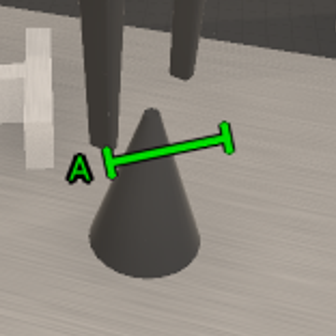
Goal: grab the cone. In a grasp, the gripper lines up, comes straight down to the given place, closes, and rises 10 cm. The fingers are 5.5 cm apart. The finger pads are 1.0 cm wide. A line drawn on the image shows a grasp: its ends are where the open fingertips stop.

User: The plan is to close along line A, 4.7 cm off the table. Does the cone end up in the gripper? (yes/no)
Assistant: yes
